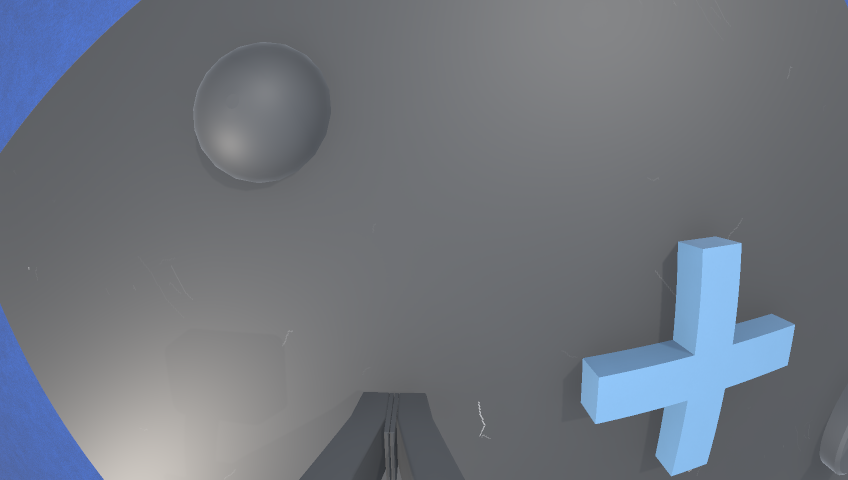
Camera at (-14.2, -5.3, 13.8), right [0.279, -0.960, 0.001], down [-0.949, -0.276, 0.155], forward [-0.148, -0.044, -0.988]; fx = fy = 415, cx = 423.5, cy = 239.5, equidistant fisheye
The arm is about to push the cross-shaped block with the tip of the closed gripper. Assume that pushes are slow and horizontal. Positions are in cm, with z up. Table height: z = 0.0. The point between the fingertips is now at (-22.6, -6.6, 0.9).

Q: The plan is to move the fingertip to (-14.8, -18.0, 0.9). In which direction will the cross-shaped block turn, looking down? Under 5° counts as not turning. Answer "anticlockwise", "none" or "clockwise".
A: clockwise

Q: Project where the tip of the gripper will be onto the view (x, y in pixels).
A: (725, 293)

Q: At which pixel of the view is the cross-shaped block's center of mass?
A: (699, 364)

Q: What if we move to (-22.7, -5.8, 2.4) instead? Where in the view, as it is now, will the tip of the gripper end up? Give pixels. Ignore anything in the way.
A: (368, 434)

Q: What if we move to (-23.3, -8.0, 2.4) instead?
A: (425, 463)

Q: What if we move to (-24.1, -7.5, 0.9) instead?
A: (408, 451)
